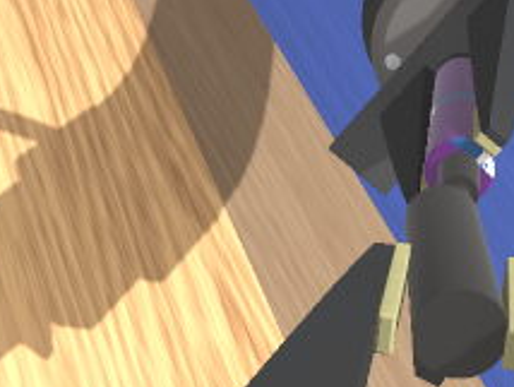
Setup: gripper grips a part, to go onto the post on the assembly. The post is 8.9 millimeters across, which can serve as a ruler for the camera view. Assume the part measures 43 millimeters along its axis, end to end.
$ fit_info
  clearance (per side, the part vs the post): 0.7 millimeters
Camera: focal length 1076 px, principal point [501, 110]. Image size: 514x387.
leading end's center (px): [441, 219]
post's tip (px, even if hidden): [458, 211]
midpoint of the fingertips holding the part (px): [457, 267]
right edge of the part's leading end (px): [478, 220]
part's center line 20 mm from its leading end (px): [449, 265]
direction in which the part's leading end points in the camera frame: [-0.11, -0.25, 0.96]
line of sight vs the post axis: 20.1°
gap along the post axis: 20 mm
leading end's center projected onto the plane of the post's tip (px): [444, 182]
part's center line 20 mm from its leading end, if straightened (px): [438, 266]
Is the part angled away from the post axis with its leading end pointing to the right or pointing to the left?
left
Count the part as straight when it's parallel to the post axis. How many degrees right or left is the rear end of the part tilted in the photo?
4.6° right.
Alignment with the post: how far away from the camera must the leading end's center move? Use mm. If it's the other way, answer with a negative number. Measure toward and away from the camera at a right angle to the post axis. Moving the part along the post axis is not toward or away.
+6
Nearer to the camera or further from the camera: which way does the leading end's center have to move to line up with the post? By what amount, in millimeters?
6 mm further
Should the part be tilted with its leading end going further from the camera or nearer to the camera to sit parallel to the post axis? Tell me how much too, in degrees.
0.6° nearer
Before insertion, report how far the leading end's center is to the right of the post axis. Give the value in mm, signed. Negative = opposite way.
-3
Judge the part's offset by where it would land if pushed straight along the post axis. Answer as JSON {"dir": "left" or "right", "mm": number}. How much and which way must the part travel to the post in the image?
{"dir": "right", "mm": 3}
